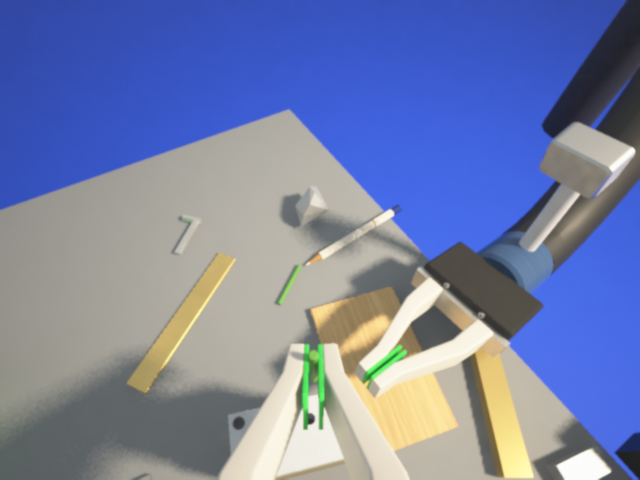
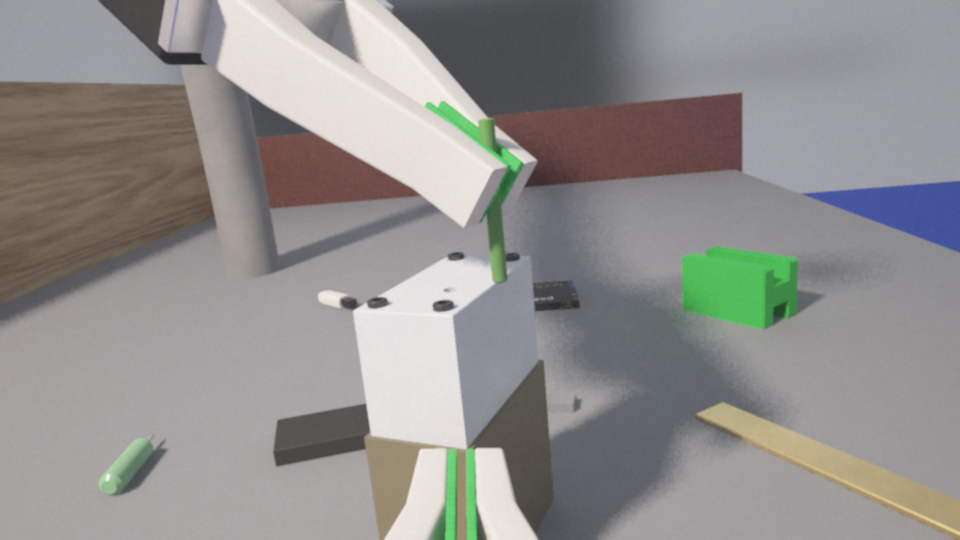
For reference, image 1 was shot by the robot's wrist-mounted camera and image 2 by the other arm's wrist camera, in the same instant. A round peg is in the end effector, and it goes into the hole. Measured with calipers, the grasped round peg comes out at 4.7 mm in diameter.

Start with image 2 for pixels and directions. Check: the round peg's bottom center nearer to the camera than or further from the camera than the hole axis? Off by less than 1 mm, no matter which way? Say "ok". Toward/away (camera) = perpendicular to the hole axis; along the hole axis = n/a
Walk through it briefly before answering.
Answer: Bottom at [500, 281], hole at [452, 289]
Gap along the axis ≈ 5.0 mm
Pushed straight in, it lands at [501, 297]
Its miss has a component of 12.6 px nearer to the camera
Scale that way ≈ 0.92 px/mm
Offset = 12.6 / 0.92 = 13.7 mm
=> Nearer
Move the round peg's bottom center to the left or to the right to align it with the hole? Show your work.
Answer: Bottom at [500, 281], hole at [452, 289]
Gap along the axis ≈ 5.0 mm
Pushed straight in, it lands at [501, 297]
Its miss has a component of 48.0 px to the right
Scale that way ≈ 3.2 px/mm
Offset = 48.0 / 3.2 = 15.0 mm
=> Left
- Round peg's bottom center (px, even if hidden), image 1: [313, 378]
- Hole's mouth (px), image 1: [309, 418]
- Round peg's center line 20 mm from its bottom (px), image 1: [313, 369]
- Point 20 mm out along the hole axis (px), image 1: [310, 413]
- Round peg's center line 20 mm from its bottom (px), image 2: [494, 215]
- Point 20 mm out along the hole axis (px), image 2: [445, 228]
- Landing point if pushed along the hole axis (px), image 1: [313, 380]
